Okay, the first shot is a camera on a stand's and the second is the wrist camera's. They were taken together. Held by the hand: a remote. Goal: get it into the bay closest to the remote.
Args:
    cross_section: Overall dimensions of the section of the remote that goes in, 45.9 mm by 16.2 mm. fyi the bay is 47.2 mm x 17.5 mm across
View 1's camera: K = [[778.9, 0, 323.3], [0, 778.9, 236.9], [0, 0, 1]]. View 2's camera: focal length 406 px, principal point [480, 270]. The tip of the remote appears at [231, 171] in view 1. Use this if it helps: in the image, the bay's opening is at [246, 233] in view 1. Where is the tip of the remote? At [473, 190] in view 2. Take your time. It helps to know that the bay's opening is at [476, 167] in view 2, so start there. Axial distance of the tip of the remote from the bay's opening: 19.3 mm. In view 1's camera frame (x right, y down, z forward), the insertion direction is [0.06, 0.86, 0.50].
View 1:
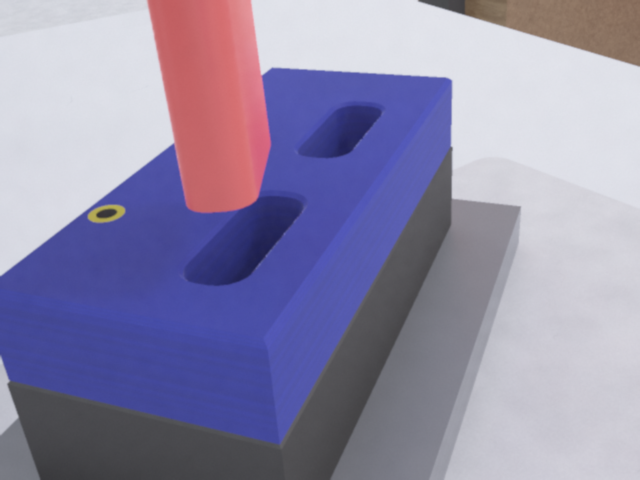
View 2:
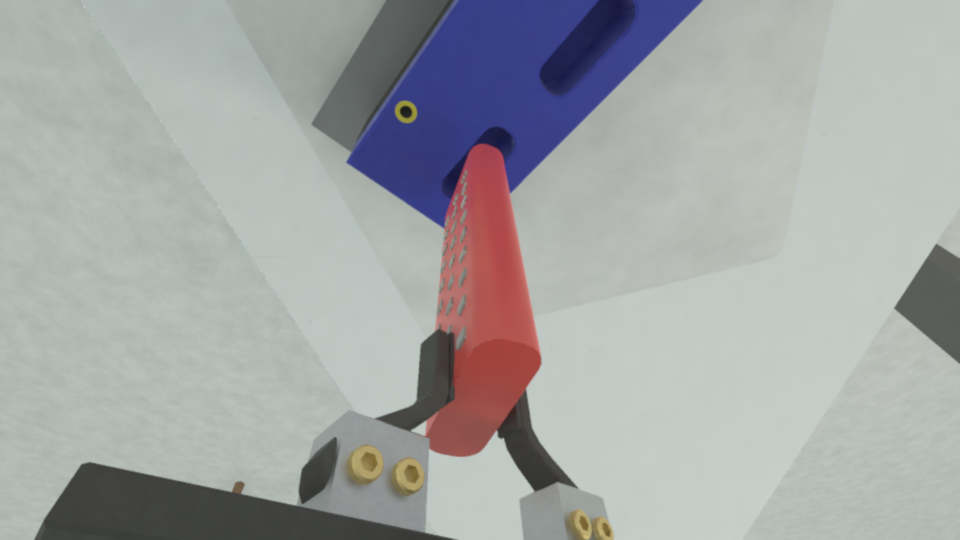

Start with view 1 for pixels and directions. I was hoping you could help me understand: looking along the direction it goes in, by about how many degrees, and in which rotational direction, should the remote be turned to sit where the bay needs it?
20° clockwise

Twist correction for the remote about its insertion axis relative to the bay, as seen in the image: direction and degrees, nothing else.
clockwise 20°

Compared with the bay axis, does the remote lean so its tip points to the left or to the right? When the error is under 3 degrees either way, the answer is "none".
none

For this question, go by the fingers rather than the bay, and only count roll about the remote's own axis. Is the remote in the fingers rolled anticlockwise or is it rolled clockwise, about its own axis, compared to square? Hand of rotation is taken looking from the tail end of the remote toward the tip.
anticlockwise

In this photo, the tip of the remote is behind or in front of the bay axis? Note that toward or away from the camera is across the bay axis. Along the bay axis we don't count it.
in front

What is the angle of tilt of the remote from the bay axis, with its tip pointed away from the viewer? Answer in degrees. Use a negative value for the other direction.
-3

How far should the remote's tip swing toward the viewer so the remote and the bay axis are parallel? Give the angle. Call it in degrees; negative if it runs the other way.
-3
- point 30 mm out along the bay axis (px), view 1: [232, 125]
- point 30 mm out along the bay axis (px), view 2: [478, 195]
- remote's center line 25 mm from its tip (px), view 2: [473, 214]
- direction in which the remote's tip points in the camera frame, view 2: [-0.02, -0.58, 0.81]
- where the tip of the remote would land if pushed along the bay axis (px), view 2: [472, 172]
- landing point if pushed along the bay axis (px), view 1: [241, 239]

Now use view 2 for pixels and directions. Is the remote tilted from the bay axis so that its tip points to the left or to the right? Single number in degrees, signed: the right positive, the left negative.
+1
